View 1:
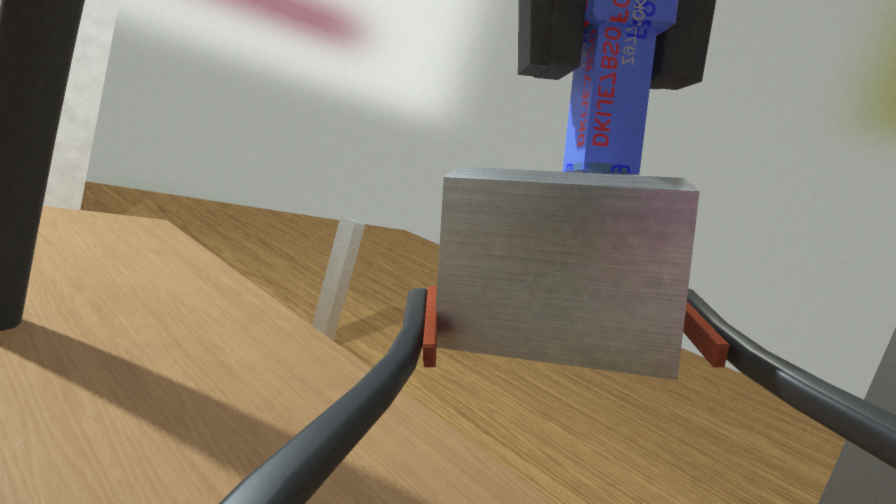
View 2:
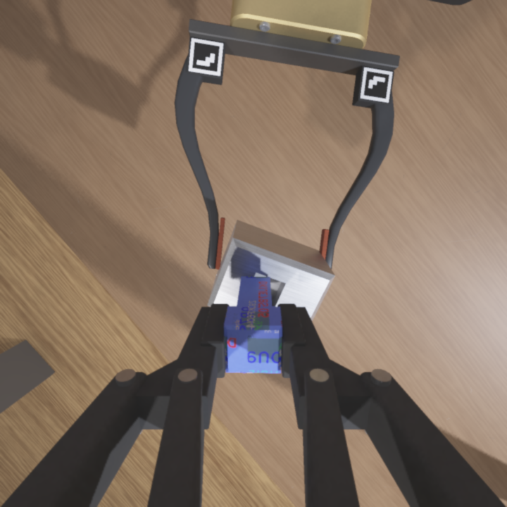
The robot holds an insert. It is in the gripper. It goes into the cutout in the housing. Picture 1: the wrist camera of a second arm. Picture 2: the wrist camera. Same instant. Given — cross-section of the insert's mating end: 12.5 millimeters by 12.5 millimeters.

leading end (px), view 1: (599, 173)
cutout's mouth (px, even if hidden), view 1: (578, 176)
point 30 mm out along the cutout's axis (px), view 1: (590, 36)
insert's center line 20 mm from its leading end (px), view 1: (609, 80)
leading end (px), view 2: (255, 289)
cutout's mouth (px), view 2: (265, 291)
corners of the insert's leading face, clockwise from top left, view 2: (241, 276), (270, 276), (269, 302), (241, 302)
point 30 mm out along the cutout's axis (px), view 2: (268, 329)
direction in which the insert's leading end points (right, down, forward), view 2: [0.02, -0.33, 0.94]
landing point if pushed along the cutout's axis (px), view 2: (255, 288)
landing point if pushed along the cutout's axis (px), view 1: (598, 177)

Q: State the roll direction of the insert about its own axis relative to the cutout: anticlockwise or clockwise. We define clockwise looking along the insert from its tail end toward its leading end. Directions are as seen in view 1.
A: anticlockwise

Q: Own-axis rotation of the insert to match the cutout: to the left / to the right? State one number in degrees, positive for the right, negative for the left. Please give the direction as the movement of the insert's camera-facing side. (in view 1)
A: -21.1

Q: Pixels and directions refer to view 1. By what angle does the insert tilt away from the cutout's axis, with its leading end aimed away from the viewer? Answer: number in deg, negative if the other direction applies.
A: -1.2

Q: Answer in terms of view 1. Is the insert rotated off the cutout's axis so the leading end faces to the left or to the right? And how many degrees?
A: 1.0 degrees left

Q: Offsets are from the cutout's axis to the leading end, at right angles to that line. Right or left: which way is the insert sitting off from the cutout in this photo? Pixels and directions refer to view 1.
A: right

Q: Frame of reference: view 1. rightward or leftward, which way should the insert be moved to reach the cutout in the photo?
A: leftward

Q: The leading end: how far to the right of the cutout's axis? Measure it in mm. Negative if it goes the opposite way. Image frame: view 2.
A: -4.1

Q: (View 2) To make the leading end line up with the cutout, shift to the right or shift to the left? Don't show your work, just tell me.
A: right
